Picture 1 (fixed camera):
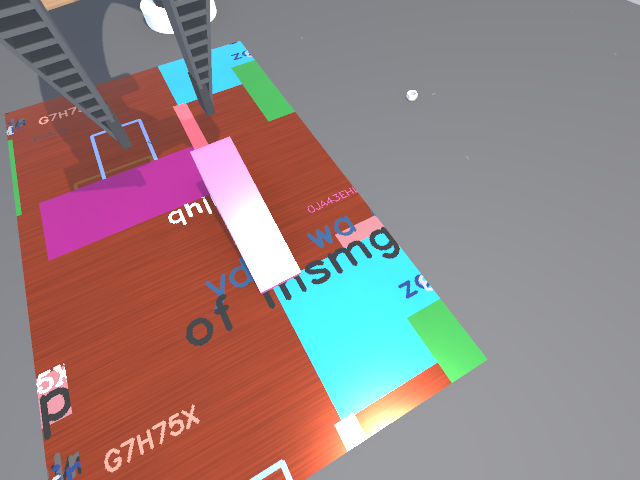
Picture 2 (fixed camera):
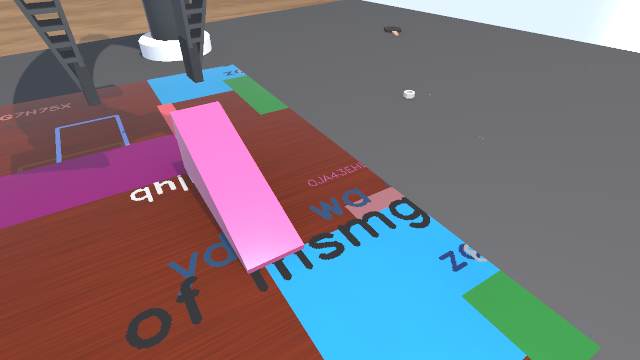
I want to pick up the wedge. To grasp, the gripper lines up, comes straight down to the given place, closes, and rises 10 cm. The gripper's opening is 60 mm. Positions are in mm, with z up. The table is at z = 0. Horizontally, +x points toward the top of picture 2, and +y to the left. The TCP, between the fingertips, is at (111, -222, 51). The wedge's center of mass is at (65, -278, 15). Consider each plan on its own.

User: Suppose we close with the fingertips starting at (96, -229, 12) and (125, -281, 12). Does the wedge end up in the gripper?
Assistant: No

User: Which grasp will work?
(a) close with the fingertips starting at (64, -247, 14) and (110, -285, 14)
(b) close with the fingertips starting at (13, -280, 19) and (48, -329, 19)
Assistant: (a)

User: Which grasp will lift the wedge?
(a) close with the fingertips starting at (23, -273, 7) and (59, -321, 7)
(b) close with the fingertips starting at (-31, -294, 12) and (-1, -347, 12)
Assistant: (a)

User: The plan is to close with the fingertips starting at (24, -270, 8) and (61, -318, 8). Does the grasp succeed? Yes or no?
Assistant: Yes

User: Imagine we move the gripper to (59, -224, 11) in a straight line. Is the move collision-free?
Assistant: No.

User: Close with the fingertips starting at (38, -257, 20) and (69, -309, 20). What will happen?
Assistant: It's held firmly, and lifts cleanly.

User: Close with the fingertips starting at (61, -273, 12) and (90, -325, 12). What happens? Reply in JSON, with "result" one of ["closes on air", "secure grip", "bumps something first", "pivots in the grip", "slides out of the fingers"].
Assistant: {"result": "bumps something first"}

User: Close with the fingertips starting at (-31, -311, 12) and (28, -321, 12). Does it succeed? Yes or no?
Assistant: No

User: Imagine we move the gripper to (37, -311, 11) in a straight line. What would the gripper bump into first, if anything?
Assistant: The wedge
